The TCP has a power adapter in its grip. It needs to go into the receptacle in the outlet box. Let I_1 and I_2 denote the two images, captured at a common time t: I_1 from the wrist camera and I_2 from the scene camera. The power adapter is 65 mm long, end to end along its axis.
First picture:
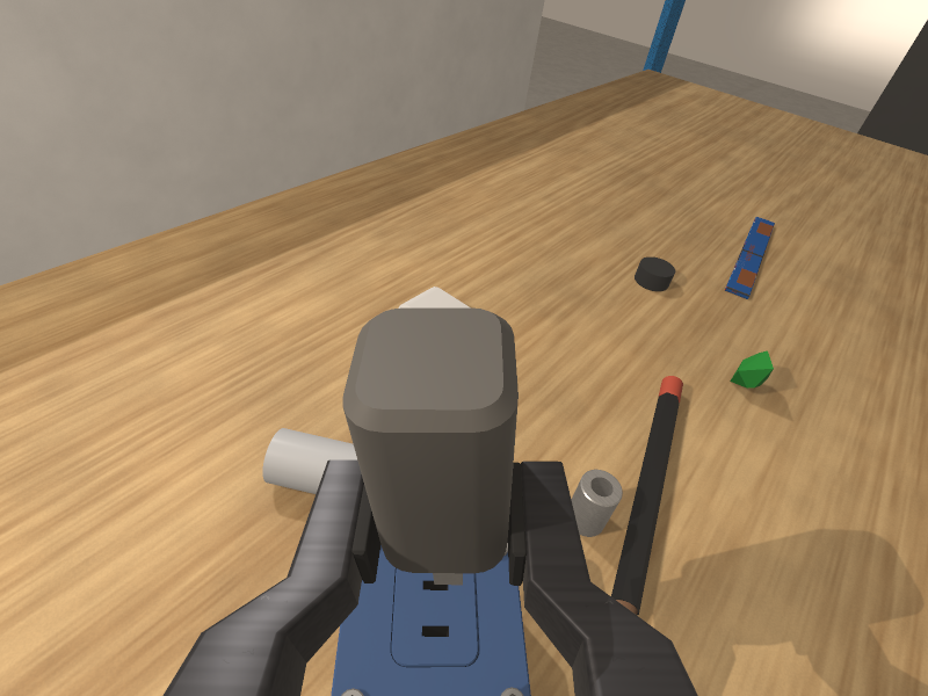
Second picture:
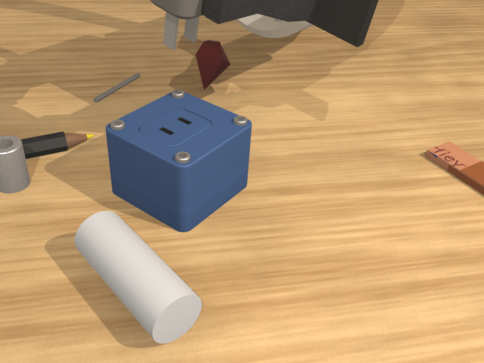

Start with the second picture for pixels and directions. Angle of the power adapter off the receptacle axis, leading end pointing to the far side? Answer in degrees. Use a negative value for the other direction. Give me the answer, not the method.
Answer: +5
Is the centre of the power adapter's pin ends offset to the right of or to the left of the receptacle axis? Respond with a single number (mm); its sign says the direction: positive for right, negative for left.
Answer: +2.4
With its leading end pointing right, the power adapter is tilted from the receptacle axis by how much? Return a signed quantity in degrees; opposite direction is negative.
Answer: -6
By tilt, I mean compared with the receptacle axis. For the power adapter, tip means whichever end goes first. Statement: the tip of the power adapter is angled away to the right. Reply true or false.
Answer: false
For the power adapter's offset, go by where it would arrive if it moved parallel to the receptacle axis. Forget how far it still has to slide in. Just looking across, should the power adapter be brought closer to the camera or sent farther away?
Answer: closer
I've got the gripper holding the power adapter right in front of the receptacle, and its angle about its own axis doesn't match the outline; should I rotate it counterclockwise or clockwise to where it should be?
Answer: Rotate it 3° counterclockwise.
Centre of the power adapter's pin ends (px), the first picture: [449, 554]
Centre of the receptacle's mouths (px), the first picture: [435, 607]
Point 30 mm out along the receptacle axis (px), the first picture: [445, 560]
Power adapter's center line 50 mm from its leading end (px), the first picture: [438, 418]
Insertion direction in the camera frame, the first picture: [-0.12, 0.73, 0.67]
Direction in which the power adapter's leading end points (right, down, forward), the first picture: [0.02, 0.73, 0.69]
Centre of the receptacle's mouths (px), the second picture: [175, 125]
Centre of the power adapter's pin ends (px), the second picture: [179, 43]
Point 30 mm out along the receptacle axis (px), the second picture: [174, 68]
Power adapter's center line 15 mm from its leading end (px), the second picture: [183, 11]
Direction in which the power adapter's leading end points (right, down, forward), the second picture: [-0.17, 0.74, 0.65]
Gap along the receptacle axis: 40.6 mm
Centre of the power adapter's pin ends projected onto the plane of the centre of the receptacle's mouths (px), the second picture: [180, 122]
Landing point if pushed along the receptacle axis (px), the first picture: [435, 620]
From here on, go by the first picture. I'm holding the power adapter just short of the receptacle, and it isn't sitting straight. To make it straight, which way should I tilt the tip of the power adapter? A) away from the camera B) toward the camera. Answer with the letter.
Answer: B
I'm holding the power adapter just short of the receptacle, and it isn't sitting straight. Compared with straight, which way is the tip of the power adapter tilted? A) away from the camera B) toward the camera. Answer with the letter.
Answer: A
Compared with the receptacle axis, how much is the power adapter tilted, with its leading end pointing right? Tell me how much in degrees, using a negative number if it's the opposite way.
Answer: +8
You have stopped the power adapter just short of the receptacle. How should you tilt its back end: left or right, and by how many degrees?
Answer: Right, 8°
